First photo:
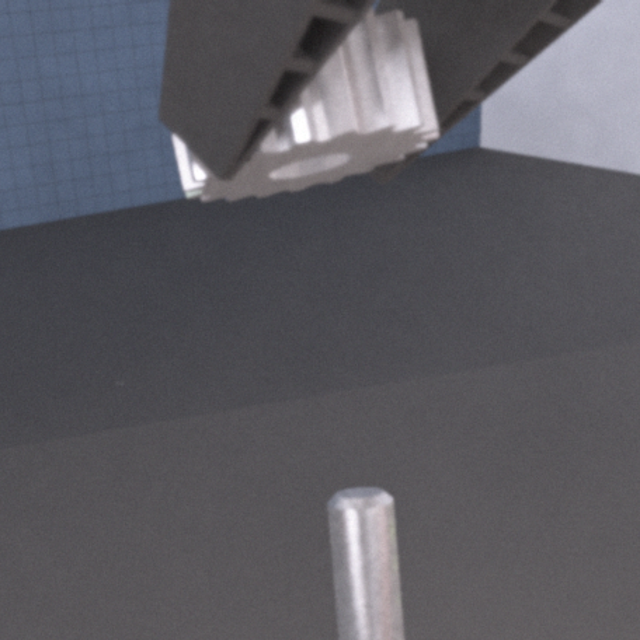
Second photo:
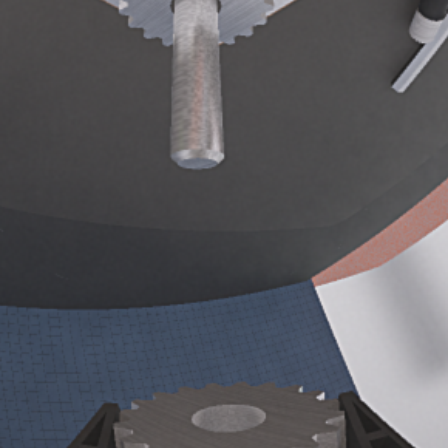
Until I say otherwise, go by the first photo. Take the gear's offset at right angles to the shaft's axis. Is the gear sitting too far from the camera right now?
No

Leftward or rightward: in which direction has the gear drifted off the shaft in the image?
Leftward

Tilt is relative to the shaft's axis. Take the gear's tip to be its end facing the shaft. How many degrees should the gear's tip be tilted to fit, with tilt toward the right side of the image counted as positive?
-7°

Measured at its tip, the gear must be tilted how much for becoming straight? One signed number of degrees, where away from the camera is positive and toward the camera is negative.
+4°

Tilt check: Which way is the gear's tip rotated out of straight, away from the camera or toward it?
The tip is rotated 4° toward the camera.
